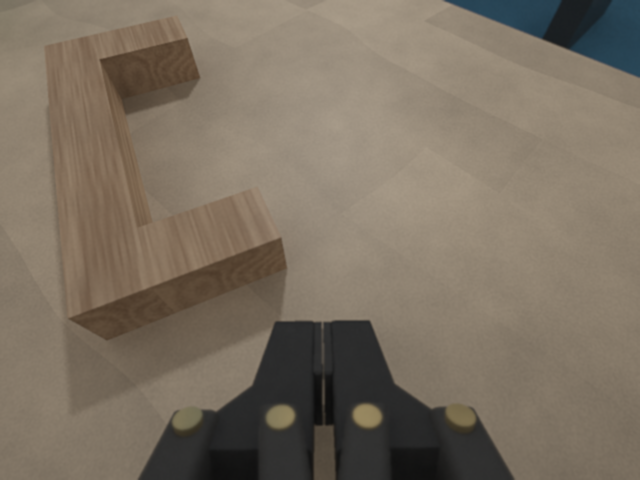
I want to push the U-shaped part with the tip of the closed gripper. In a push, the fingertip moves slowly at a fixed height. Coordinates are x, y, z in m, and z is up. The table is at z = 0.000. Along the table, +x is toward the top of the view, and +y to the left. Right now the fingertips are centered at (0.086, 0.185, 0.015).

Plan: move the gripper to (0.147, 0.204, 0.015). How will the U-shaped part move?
It slides, and turns counterclockwise by about 15° (seen from above).

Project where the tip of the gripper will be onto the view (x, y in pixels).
(266, 165)

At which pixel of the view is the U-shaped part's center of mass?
(127, 149)

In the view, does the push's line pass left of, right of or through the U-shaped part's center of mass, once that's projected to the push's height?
Right of it

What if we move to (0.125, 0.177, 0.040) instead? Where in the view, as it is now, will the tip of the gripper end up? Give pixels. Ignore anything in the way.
(355, 164)

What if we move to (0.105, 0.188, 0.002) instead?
(313, 295)

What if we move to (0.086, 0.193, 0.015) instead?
(293, 345)
